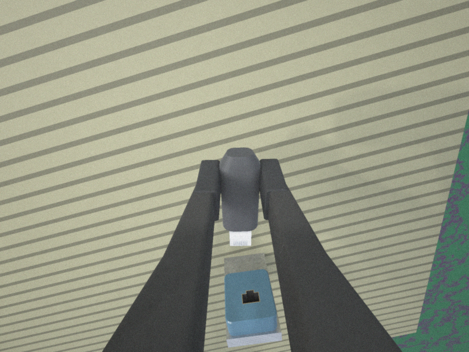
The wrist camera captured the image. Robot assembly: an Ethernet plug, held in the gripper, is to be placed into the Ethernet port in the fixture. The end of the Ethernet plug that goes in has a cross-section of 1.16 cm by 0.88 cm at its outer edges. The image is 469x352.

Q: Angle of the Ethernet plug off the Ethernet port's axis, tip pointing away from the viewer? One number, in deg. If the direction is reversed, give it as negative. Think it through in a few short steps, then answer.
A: If it were straight, the Ethernet plug would be seen about 45° from end-on
It's seen about 41° from end-on
Its tail end leans 45 - 41 = 4° toward the viewer, so its tip points away from the viewer
Answer: 4

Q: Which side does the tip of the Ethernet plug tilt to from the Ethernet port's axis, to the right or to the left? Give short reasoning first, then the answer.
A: Tip at (240, 241)
50 mm back along its center line: (239, 165)
If it were straight, that would be at (228, 162)
The difference has a component of 10.7 px to the right
At about 2.2 px/mm, that's 10.7 / 2.2 = 4.9 mm
Its tail end leans asin(4.9 / 50) = 6° that way, so its tip points to the left
Answer: left

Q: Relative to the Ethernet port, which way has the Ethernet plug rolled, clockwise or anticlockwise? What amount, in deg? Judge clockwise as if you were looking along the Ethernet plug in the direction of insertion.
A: clockwise, 3 degrees

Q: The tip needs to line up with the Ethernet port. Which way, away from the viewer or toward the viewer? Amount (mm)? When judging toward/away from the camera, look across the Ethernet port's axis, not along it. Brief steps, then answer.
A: Tip at (240, 241), Ethernet port at (250, 297)
Gap along the axis ≈ 63.8 mm
Pushed straight in, it lands at (250, 307)
Its miss has a component of 9.5 px toward the viewer
Scale that way ≈ 1.36 px/mm
Offset = 9.5 / 1.36 = 7.0 mm
Answer: away, 7.0 mm
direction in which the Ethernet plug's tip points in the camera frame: [0.02, 0.83, 0.55]
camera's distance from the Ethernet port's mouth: 19.1 cm
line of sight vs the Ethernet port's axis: 33 degrees
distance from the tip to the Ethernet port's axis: 7.2 mm
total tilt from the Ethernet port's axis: 7 degrees
